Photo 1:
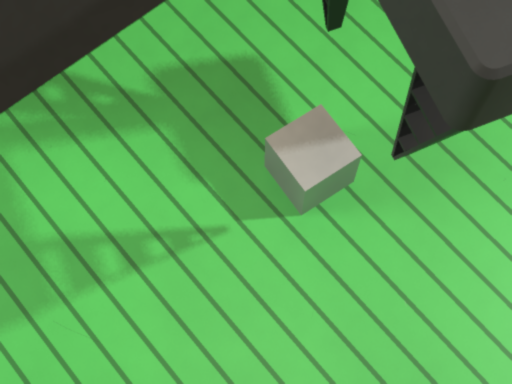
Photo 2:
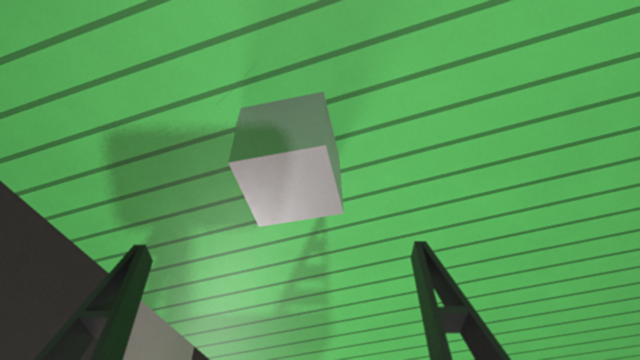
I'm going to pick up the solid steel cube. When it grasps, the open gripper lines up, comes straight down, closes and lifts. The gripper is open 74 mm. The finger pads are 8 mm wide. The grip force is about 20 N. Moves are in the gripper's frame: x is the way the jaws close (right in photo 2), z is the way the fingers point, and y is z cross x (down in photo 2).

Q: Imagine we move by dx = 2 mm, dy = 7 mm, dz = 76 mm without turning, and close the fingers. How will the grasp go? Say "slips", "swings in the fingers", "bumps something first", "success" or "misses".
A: success

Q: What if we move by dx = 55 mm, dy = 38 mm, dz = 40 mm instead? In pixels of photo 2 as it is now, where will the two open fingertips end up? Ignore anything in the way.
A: [335, 230] and [512, 227]

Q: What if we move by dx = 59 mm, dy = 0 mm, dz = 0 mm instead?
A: [358, 250] and [618, 247]
